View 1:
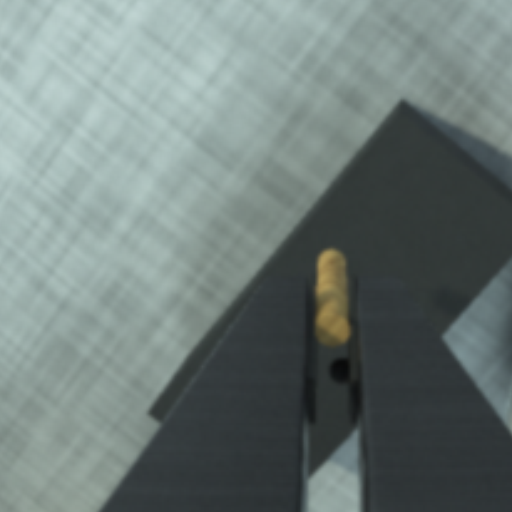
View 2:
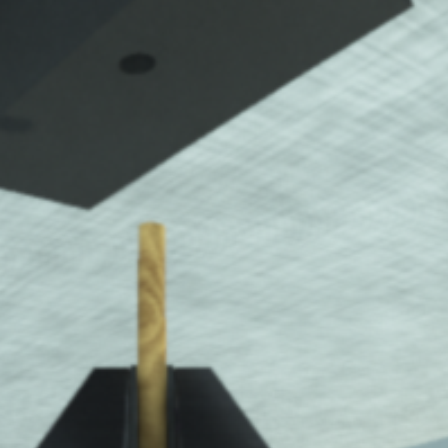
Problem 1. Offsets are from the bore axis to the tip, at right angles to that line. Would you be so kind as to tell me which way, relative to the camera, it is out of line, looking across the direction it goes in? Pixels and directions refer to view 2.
Away from the camera
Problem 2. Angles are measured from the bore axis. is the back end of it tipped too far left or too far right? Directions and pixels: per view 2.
left
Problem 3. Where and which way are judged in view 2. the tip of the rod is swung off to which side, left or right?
right
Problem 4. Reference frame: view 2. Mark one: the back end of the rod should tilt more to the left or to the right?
right
